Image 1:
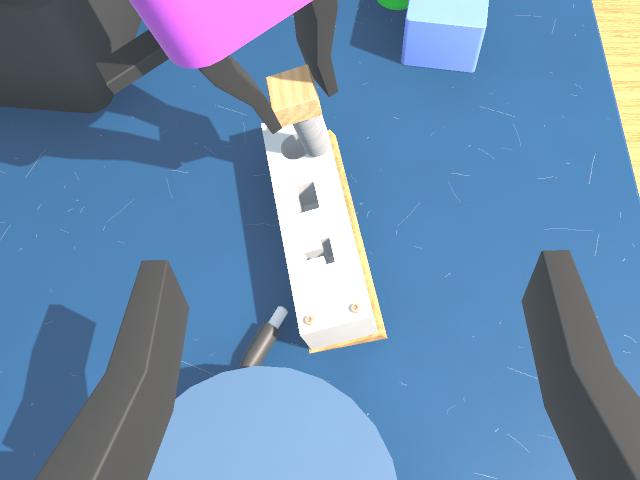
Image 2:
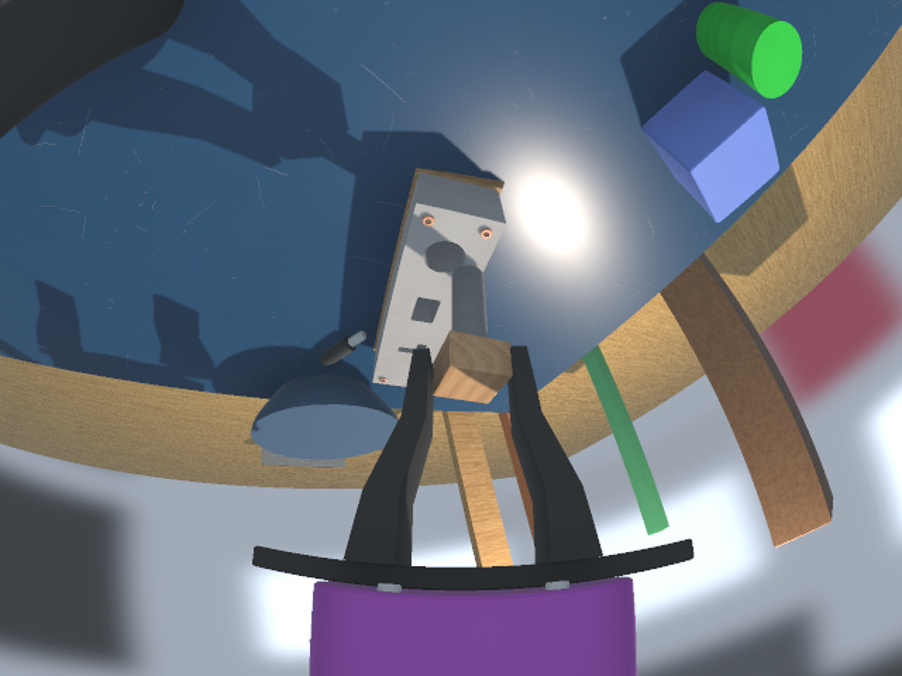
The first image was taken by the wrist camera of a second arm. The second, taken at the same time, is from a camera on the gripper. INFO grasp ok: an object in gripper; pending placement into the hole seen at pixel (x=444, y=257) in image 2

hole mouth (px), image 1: (295, 146)
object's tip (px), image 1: (316, 146)
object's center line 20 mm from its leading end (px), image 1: (306, 123)
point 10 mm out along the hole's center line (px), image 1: (290, 135)
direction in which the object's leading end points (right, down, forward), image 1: [0.24, 0.40, 0.88]
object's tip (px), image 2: (467, 277)
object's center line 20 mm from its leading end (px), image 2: (469, 317)
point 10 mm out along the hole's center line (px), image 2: (445, 275)
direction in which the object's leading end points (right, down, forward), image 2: [0.01, -0.81, 0.59]
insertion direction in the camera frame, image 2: [-0.03, -0.80, 0.60]
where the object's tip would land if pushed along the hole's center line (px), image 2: (467, 272)
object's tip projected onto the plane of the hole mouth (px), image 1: (317, 148)
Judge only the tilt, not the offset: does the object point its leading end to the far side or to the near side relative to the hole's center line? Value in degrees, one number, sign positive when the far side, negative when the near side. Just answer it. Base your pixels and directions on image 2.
-1
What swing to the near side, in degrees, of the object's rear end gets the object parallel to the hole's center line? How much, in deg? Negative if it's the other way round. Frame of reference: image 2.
+1
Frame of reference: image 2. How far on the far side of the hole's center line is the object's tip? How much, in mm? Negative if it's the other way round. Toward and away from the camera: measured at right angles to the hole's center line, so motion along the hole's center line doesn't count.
+8.6
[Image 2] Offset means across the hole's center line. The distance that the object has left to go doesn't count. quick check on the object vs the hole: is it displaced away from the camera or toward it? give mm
away from the camera, 8.6 mm
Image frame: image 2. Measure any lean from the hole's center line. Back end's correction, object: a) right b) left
a
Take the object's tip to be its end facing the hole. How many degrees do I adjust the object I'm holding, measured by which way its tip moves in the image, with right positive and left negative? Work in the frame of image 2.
-2°
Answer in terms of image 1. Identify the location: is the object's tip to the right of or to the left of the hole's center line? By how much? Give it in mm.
9.9 mm right
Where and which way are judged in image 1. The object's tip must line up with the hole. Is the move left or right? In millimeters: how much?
9.9 mm left
